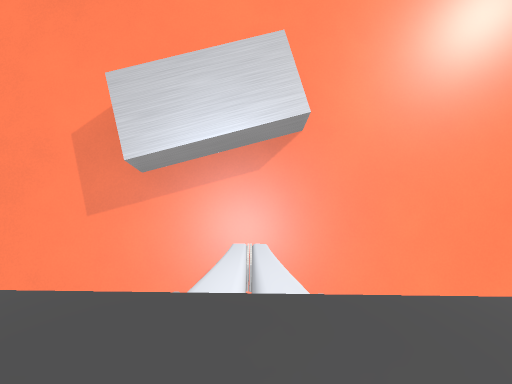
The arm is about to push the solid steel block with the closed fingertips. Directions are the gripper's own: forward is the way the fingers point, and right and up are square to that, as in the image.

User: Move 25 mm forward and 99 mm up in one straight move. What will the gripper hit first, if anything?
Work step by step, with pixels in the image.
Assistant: Path of the gripper's tip: (249, 255) to (254, 0)
Height above the table: 8 mm to 23 mm
After 43 mm, a finger hits the solid steel block at (236, 133).
Answer: The solid steel block
